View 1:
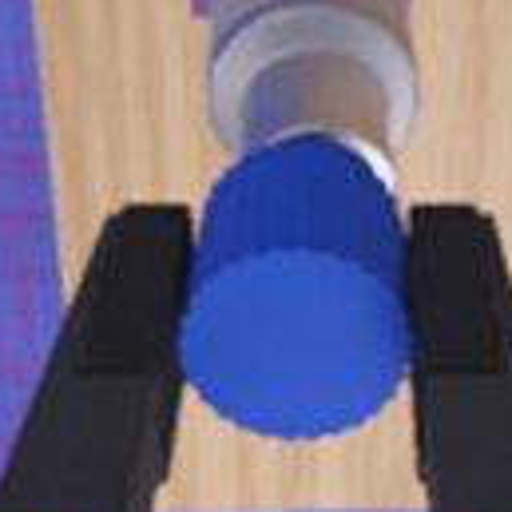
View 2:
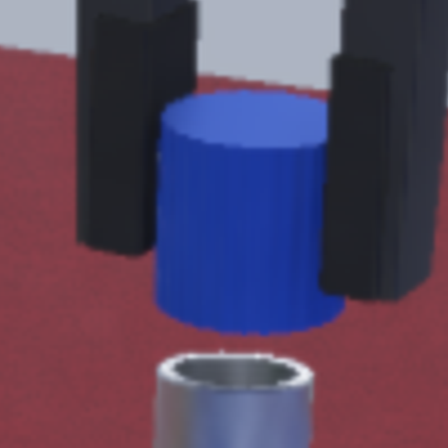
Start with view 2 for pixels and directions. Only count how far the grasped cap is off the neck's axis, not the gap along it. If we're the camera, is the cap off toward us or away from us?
toward us
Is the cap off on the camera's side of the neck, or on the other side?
the camera's side
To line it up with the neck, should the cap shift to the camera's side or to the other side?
the other side
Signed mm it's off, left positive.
-1 mm
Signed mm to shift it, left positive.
1 mm
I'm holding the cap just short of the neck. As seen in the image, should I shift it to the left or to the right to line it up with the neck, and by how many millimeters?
To the left, 1 mm
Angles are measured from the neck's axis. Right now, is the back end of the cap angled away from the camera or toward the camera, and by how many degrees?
Toward the camera, 7 degrees
